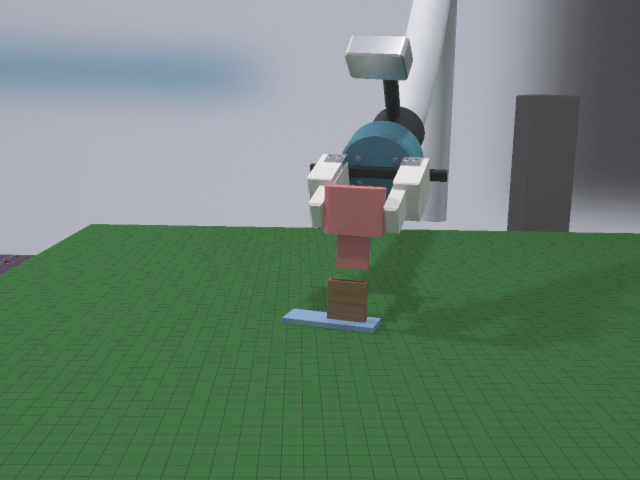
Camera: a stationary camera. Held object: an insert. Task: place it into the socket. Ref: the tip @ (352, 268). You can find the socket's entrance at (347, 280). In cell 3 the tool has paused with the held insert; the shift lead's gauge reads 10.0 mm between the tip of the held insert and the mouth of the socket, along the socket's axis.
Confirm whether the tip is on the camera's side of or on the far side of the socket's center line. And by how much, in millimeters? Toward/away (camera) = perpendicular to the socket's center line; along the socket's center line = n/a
Unclear from this view: probably between 5.0 mm to the camera's side and 10.0 mm to the far side. A closer look or another angle would help.

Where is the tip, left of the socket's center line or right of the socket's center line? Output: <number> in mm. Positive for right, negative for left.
3.5

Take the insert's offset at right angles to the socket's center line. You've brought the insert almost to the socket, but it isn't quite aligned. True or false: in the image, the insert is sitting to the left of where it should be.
False

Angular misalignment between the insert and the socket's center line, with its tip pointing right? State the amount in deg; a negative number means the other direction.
0

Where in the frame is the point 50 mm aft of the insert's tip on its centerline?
(354, 207)

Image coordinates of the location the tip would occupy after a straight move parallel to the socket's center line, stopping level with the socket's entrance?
(352, 280)
